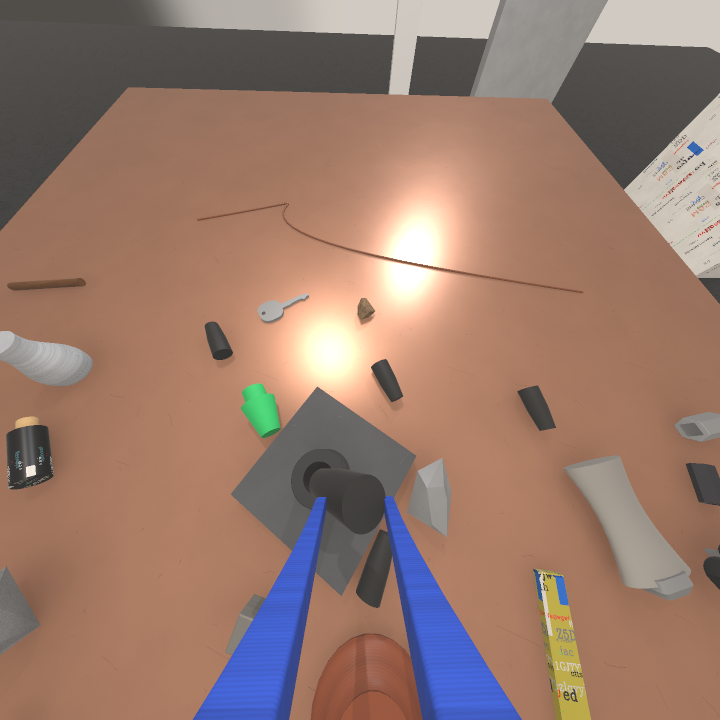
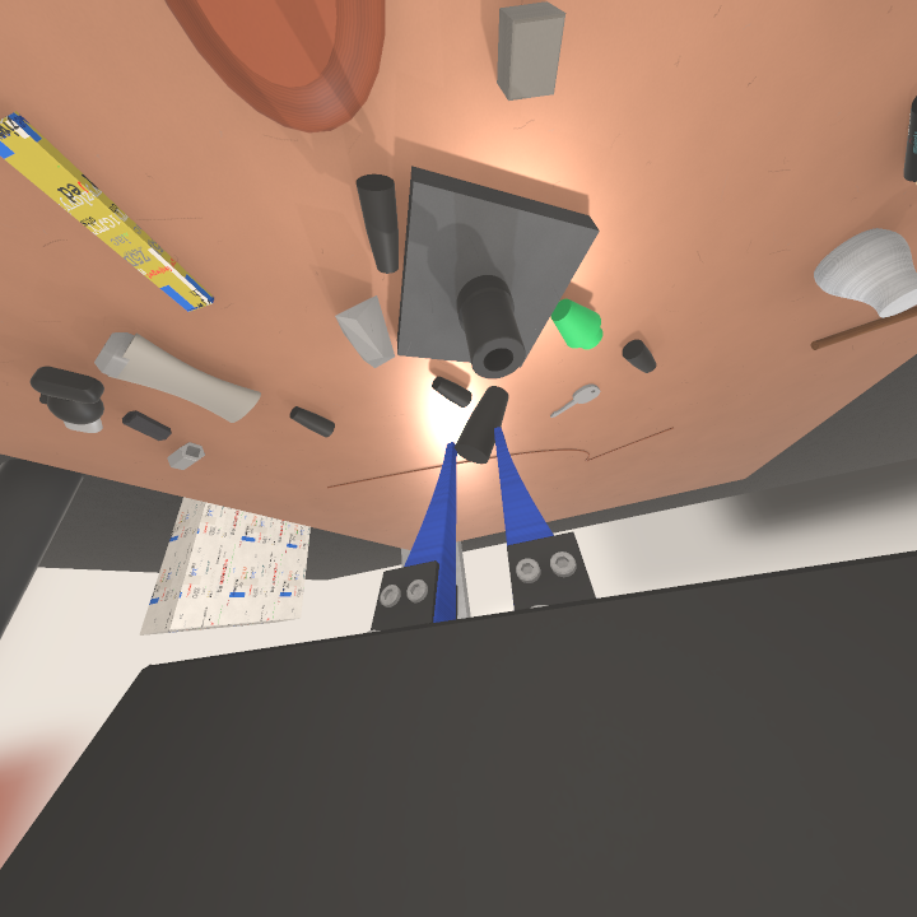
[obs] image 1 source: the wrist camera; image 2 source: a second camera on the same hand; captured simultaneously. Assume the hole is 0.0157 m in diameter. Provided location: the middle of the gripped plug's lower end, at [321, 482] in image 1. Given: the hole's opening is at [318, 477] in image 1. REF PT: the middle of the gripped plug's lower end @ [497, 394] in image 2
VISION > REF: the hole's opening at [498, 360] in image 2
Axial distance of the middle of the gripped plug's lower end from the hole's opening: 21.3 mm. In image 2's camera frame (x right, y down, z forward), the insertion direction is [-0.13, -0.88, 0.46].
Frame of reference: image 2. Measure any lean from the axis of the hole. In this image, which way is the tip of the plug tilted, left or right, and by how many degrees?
Right, 30 degrees
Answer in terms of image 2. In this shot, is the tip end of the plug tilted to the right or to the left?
It's tilted to the right.
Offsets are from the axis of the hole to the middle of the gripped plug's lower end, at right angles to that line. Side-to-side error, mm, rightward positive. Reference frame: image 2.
-4.5 mm
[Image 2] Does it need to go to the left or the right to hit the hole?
right
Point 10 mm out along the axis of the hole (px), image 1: [315, 479]
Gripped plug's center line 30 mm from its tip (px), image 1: [357, 499]
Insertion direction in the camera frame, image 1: [-0.03, 0.41, 0.91]
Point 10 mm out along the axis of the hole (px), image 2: [502, 374]
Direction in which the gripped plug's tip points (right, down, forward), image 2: [0.39, -0.85, 0.36]
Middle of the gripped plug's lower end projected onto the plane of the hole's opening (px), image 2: [489, 362]
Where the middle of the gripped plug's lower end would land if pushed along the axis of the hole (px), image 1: [326, 479]
